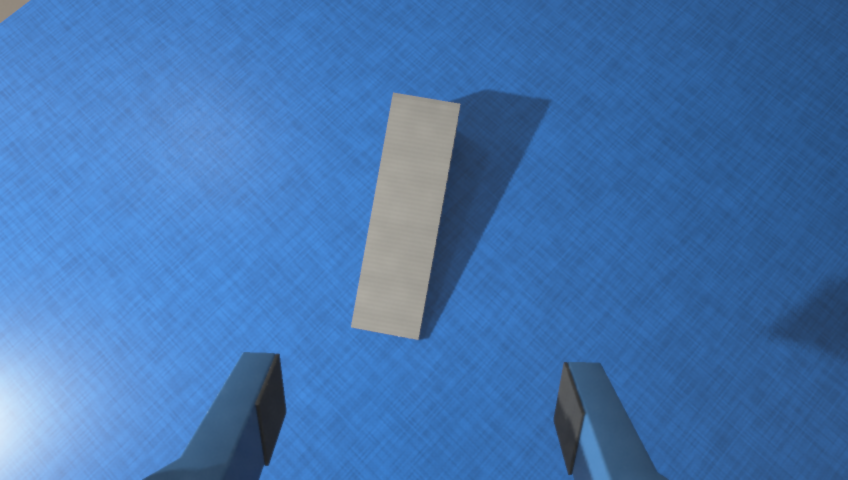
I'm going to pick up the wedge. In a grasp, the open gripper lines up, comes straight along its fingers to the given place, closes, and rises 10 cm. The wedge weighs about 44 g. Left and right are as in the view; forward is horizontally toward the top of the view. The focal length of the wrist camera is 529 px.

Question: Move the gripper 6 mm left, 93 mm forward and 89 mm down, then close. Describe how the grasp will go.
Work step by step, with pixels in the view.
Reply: Open fingertips: [332, 169] and [485, 173]
Their height above the table: 13 mm
Way in: clear.
The fingers overlap it by 13 mm from their tips.
Width at the pads: 33 mm
Once gripped, the pads press on it about 5° from head-on.
Weight: about 44 g
Center of mass: [411, 190]
The pads can hold that.
Answer: It's held firmly, and lifts cleanly.

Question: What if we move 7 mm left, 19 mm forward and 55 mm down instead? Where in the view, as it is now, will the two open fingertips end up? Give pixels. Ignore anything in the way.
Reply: [304, 325] and [497, 331]

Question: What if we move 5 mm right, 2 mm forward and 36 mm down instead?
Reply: [328, 373] and [546, 379]

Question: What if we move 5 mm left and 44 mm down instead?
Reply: [301, 379] and [510, 385]

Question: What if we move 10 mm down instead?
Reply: [292, 382] and [549, 390]

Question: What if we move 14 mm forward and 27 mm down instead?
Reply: [307, 335] and [534, 341]

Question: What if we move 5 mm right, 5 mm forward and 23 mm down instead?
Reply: [320, 364] and [555, 371]
